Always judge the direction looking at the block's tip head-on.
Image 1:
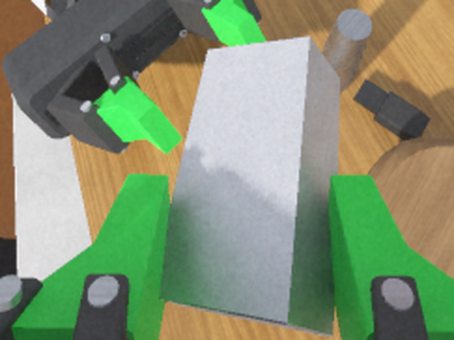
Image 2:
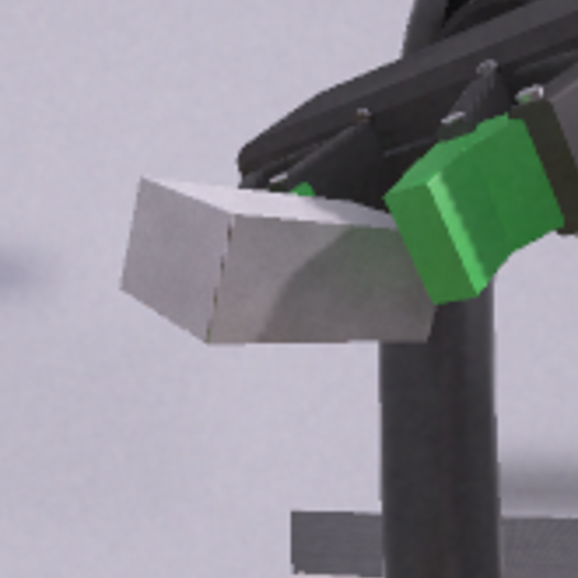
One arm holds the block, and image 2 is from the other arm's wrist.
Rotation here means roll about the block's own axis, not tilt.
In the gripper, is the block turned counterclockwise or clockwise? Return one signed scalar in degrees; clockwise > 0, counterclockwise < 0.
28
